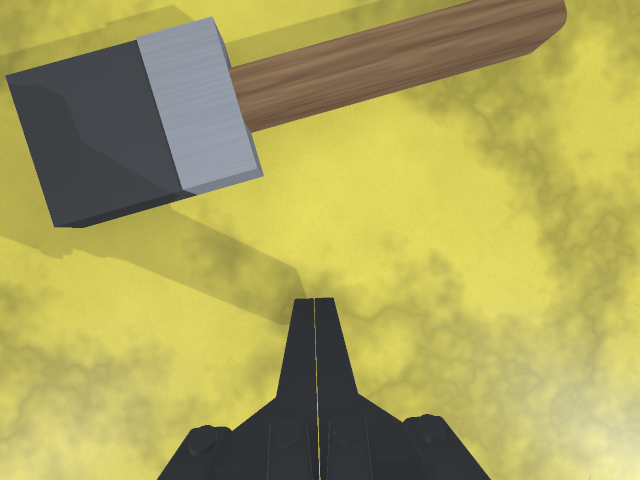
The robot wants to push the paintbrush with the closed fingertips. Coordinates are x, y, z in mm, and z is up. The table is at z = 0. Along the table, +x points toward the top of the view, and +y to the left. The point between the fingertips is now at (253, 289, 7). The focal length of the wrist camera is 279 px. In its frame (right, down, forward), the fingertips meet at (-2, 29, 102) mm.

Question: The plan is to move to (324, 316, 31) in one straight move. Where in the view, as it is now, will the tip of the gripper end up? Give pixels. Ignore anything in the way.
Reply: (215, 90)

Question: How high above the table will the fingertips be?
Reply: 31 mm

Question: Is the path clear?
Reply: Yes.

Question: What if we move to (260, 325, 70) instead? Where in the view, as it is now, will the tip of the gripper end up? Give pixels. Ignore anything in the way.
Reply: (56, 411)

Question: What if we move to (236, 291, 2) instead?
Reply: (309, 359)

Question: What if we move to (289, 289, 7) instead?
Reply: (314, 220)

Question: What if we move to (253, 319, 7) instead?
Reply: (232, 320)
